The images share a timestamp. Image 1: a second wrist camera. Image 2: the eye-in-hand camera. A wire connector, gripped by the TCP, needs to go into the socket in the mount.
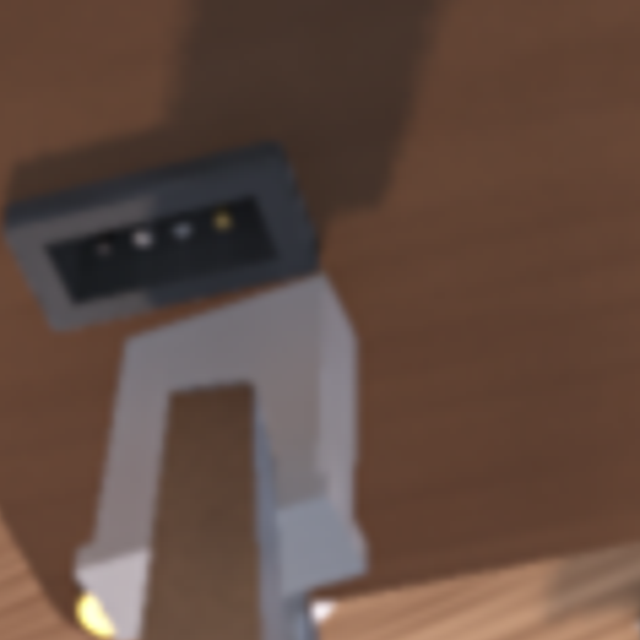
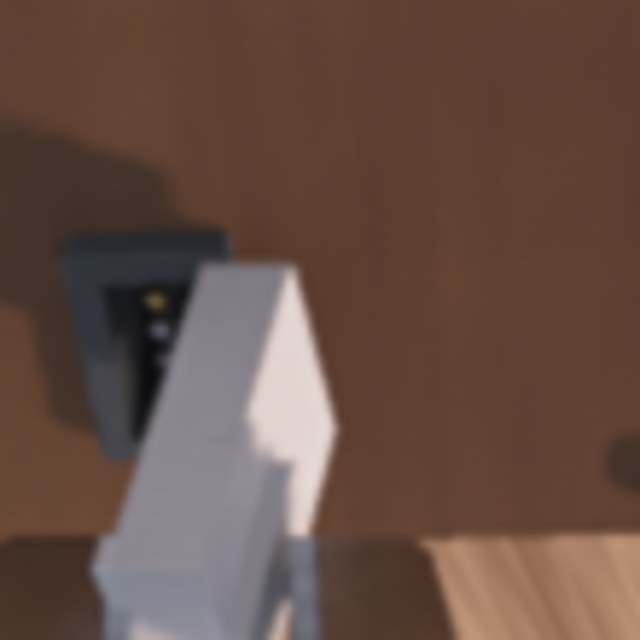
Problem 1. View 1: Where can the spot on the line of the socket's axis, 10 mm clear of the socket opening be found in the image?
(155, 368)
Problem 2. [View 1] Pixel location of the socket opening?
(161, 251)
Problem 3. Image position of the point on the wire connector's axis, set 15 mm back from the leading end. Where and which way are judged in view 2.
(212, 551)
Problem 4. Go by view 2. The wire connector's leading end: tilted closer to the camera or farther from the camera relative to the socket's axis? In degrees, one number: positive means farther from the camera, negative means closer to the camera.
-1
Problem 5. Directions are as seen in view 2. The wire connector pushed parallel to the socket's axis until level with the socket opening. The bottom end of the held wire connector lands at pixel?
(272, 325)
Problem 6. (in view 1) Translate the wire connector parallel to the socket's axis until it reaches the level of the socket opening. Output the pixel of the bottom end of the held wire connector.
(241, 319)
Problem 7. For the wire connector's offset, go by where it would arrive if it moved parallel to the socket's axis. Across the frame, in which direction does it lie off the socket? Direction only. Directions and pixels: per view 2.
right
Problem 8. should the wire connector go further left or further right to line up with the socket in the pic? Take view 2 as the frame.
further left
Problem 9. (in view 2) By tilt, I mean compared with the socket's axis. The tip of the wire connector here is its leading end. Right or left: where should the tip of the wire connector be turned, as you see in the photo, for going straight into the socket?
left
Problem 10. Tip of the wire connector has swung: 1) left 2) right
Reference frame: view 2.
2
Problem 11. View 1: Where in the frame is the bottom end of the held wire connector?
(241, 336)
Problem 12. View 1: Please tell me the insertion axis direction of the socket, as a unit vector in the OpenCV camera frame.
[0.02, -0.71, 0.70]
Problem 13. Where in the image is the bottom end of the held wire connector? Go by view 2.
(271, 345)
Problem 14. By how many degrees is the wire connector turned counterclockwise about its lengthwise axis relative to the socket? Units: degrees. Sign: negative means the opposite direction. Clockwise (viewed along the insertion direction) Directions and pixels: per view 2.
6
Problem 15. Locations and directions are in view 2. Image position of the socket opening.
(161, 364)
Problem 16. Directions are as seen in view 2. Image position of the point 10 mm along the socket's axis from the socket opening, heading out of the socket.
(149, 498)
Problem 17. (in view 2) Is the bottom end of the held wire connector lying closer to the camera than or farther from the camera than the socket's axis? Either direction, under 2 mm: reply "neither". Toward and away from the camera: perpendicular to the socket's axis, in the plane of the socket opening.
Closer
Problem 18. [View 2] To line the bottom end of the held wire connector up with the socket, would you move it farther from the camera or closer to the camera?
Farther
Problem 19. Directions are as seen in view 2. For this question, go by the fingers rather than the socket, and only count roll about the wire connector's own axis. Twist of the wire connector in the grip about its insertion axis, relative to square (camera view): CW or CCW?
CCW
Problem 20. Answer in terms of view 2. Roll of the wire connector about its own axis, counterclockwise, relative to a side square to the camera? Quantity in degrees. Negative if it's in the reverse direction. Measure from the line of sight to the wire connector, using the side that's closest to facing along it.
22
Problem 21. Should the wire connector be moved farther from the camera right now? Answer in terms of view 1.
No
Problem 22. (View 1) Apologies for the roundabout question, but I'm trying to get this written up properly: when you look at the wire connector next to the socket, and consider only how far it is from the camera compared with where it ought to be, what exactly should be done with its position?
Move it closer to the camera
